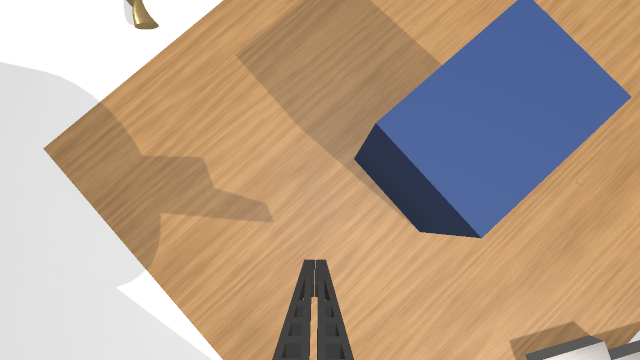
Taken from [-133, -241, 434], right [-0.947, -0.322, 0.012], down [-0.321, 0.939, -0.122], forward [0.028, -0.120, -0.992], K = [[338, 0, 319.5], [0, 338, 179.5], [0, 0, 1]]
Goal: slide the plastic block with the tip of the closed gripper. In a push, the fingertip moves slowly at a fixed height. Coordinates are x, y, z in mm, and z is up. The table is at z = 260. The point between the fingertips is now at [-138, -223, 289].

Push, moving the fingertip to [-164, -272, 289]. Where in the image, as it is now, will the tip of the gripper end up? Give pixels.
[406, 176]

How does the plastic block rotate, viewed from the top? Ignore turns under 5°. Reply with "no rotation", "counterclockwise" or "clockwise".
no rotation

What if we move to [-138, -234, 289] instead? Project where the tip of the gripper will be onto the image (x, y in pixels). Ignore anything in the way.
[323, 241]

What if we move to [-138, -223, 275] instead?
[315, 261]

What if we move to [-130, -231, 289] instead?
[303, 241]

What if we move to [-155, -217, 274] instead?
[346, 285]
